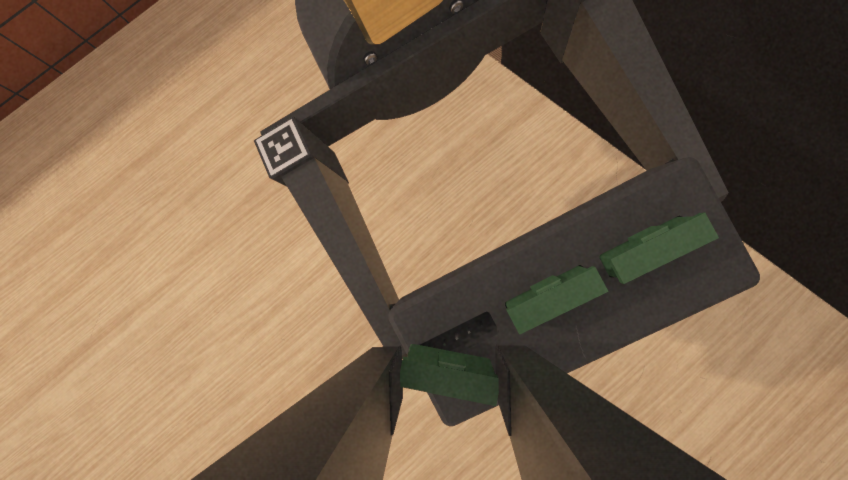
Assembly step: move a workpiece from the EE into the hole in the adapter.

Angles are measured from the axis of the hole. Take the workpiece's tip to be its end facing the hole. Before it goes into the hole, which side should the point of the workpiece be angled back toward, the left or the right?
It should be angled back toward the right.
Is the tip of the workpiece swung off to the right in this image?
No.
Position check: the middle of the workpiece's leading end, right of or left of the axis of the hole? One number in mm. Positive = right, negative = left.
-2.2
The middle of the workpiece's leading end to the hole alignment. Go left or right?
right
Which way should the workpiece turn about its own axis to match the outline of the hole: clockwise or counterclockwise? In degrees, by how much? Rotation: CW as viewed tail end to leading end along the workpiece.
counterclockwise, 37.8°
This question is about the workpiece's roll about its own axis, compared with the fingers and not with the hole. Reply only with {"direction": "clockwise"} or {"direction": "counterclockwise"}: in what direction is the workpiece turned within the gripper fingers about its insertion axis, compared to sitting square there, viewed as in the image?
{"direction": "clockwise"}
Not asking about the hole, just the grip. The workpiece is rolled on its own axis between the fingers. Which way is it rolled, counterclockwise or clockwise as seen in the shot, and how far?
Clockwise, 11.5°
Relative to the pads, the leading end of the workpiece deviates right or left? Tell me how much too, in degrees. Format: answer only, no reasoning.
0.0°
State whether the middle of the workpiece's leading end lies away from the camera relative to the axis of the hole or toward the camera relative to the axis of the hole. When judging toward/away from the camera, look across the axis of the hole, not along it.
away
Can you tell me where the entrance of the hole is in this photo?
[456, 340]
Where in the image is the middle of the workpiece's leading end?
[448, 361]
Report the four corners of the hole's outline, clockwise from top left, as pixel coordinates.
[414, 347], [488, 310], [500, 332], [426, 369]
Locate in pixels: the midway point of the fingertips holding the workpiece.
[448, 371]
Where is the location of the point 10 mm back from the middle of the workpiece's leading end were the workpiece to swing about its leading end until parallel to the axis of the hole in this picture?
[447, 375]
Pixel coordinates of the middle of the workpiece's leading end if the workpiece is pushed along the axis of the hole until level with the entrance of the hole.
[448, 361]
